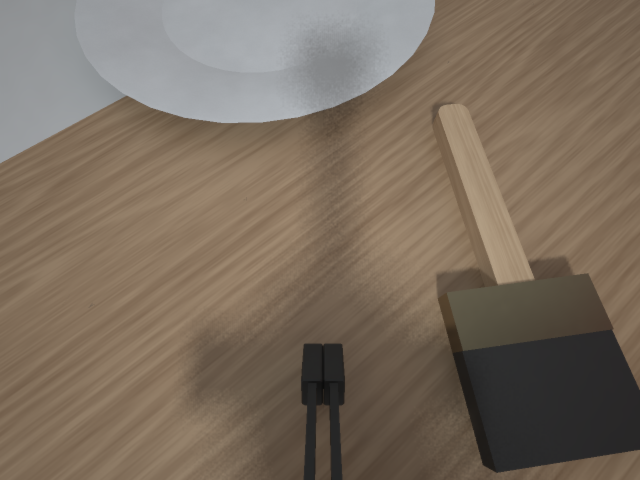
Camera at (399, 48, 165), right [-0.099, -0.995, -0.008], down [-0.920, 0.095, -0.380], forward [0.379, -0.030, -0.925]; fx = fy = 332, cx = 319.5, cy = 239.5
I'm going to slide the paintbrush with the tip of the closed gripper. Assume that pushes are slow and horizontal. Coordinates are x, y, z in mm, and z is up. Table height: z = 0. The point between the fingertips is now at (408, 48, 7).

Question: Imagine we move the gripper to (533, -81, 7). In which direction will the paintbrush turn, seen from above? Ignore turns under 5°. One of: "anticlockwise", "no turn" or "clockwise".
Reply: clockwise

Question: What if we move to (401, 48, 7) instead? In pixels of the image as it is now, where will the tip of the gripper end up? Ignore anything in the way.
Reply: (324, 371)

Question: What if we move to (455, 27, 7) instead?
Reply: (354, 254)

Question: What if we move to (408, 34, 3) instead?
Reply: (352, 352)

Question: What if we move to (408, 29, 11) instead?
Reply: (363, 350)
